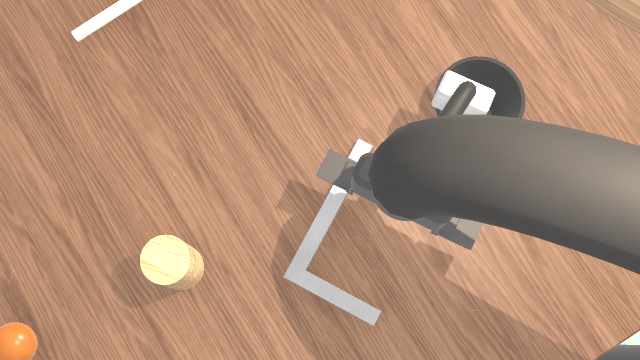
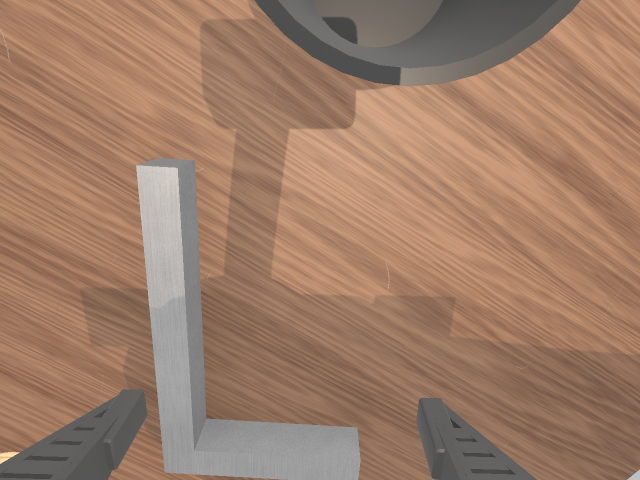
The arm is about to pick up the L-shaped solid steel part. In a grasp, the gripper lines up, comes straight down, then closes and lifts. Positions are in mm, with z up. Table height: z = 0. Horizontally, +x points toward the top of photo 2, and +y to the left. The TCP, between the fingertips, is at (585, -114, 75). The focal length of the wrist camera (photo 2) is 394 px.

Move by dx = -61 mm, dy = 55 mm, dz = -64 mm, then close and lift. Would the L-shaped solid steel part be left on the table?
No

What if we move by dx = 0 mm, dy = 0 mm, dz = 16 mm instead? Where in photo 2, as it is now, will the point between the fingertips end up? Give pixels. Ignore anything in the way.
(274, 455)

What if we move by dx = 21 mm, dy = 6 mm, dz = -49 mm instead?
(277, 264)

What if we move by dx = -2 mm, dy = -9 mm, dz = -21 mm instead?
(316, 364)

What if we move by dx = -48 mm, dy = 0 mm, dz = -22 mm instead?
(292, 467)

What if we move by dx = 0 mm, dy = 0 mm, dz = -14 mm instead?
(286, 373)

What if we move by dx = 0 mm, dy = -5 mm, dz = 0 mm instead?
(300, 406)
